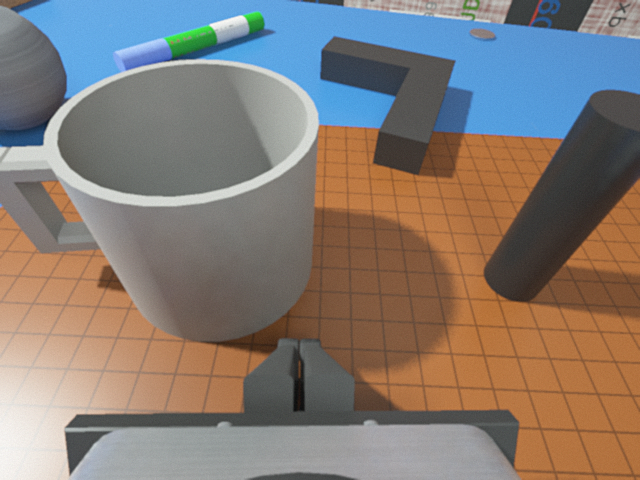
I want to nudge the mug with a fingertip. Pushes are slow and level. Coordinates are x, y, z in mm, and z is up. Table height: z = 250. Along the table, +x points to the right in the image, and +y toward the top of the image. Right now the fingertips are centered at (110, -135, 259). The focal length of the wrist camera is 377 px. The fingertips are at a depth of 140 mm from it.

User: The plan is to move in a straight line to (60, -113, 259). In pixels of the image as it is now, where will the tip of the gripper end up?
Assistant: (178, 308)

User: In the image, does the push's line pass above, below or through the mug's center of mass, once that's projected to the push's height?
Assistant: Below it

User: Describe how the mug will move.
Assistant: It slides, and turns clockwise by about 25° (seen from above).
